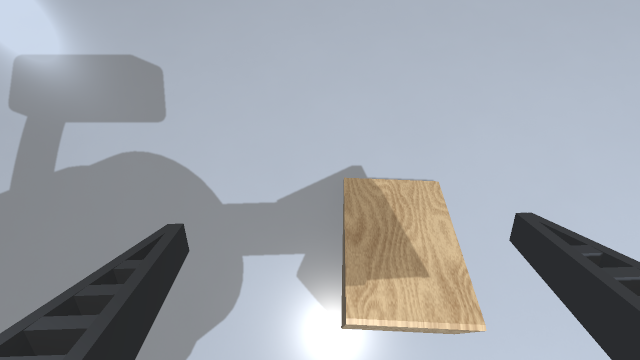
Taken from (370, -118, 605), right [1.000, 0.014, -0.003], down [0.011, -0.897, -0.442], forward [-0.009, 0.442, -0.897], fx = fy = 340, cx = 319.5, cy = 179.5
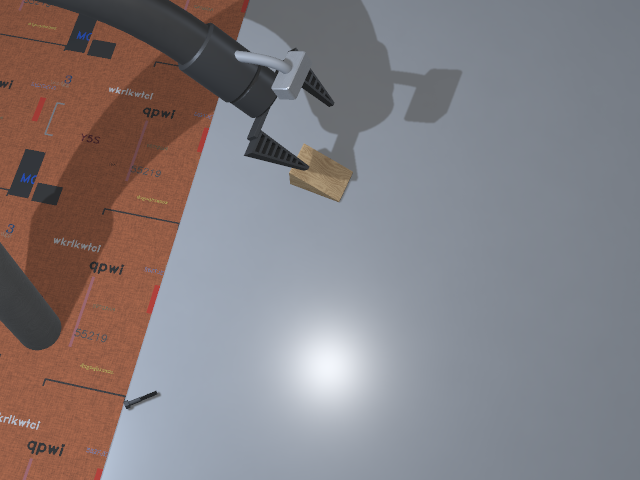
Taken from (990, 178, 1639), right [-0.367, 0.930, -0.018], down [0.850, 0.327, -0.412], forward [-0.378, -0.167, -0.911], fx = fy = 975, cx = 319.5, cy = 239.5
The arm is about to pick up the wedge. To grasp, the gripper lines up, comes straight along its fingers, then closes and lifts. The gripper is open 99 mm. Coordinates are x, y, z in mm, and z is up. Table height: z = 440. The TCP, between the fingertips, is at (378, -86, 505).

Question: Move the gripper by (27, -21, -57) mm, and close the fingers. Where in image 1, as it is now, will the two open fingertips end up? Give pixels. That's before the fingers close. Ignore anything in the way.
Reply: (287, 324) and (518, 316)

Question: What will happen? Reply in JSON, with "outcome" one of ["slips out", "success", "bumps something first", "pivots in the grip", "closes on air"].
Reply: {"outcome": "success"}

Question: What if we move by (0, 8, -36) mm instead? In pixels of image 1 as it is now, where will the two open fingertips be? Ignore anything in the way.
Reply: (222, 243) and (463, 236)

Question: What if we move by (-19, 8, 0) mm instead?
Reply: (130, 211) and (445, 201)

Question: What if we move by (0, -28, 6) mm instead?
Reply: (156, 340) and (551, 326)

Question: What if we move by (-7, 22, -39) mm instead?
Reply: (212, 213) and (439, 206)
